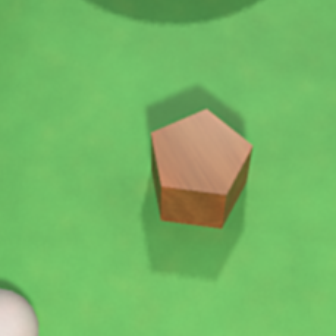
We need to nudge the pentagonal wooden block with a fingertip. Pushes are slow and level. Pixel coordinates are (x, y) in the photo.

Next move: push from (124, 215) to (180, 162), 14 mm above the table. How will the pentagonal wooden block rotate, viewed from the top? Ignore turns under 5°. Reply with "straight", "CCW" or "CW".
CW
